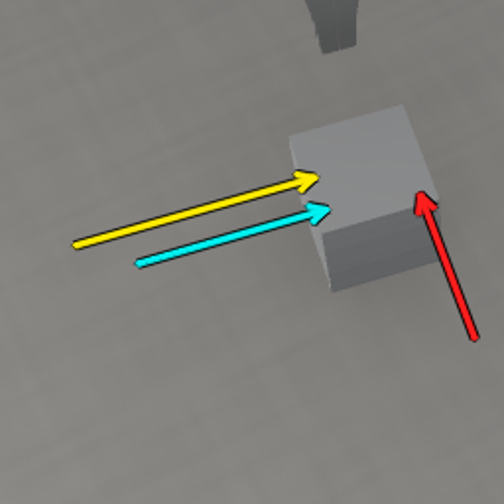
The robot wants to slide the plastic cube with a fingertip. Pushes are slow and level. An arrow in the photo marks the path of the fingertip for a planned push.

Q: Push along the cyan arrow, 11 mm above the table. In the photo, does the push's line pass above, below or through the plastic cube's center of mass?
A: Through it

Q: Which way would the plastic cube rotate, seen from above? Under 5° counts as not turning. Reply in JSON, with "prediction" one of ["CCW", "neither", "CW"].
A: {"prediction": "neither"}
